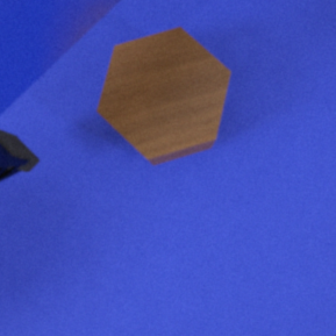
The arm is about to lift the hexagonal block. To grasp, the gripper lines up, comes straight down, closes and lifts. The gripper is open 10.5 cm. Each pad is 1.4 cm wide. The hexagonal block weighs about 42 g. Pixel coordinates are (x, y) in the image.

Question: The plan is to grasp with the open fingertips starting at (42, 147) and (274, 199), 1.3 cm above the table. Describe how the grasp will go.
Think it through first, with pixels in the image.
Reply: Way in: clear.
The fingers overlap it by 2.0 cm from their tips.
They only catch its edge, so the first finger pushes it aside.
Answer: A finger catches its edge, and pushes it aside.
